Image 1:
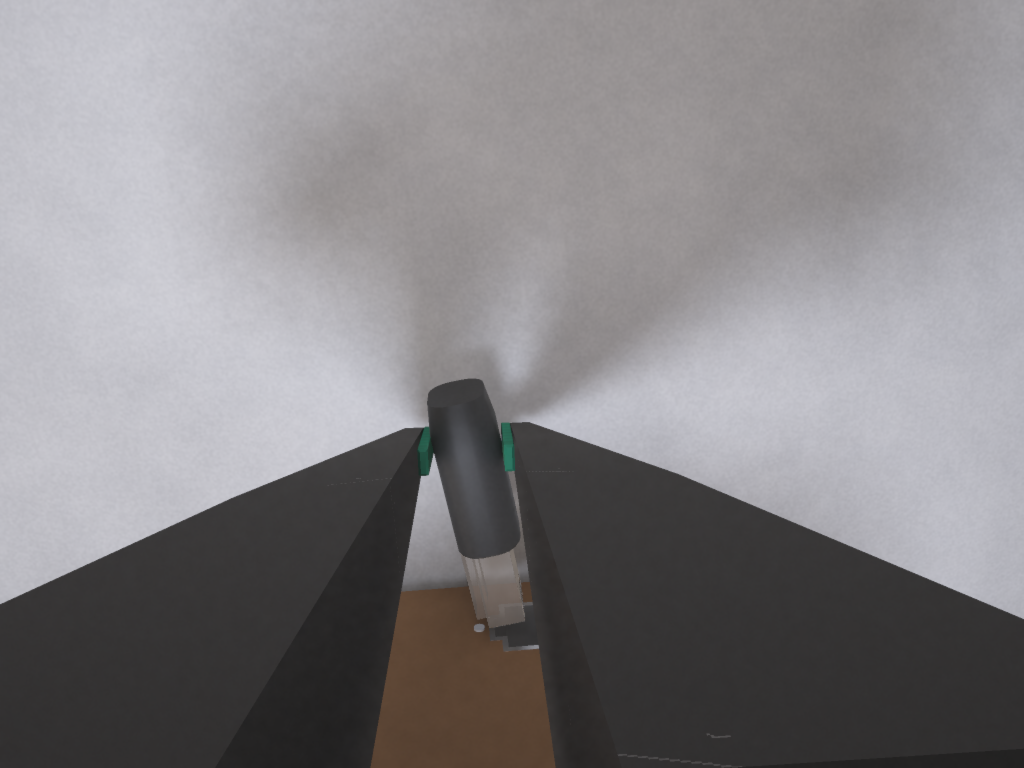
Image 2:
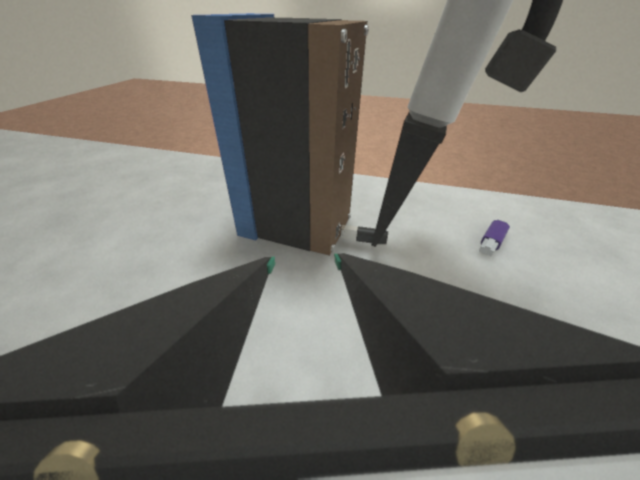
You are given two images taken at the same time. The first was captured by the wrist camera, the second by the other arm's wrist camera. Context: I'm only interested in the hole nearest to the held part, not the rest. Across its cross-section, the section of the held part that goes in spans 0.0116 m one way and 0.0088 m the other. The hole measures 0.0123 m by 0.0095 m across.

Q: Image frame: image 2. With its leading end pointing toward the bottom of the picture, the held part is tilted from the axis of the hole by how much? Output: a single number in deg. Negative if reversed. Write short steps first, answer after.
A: Leading end at (341, 231)
30 mm back along its center line: (372, 235)
If it were straight, that would be at (372, 238)
The difference has a component of 3.0 px toward the top of the picture
At about 1.07 px/mm, that's 3.0 / 1.07 = 2.8 mm
Its rear end leans asin(2.8 / 30) = 5° that way, so its leading end points toward the bottom of the picture
=> 5
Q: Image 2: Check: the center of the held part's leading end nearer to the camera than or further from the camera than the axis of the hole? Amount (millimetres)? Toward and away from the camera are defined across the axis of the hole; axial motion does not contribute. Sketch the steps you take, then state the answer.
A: Image 2: leading end at (341, 231), hole at (337, 231)
Image 1: leading end at (506, 606), hole at (525, 625)
Let g be the gap along the axis, d the offset away from image 2's camera, and s the offset downward in image 2
s ≈ -0.4 mm
In image 2 it looks 3.6 mm out along the axis: 0.98 g + 0.22 d = 3.6
In image 1 it looks -3.6 mm across the axis (right is positive): -0.83 d + 0.56 s = -3.6
Solving: g = 2.8 mm, d = 4.1 mm
=> Further, 4.1 mm
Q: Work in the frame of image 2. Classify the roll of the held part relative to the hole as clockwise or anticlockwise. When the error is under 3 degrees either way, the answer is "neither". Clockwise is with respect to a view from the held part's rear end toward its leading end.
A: neither
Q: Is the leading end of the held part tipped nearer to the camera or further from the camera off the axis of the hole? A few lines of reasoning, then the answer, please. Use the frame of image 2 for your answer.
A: If it were straight, the held part would be seen about 78° from end-on
It's seen about 85° from end-on
Its rear end leans 85 - 78 = 7° further from the camera, so its leading end points nearer to the camera
=> Nearer
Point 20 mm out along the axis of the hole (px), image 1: (522, 529)
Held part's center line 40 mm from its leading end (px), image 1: (459, 411)
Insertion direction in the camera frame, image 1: [0.04, 0.94, 0.33]
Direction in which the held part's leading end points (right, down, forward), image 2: [-0.98, -0.14, 0.15]
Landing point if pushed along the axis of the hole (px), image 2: (338, 230)
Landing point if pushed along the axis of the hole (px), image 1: (506, 619)
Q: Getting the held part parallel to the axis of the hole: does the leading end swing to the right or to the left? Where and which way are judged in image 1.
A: Left
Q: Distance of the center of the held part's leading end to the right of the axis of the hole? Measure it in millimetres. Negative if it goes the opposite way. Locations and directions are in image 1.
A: -3.5
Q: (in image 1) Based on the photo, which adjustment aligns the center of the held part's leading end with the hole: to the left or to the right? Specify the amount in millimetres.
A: Right, 3.5 mm
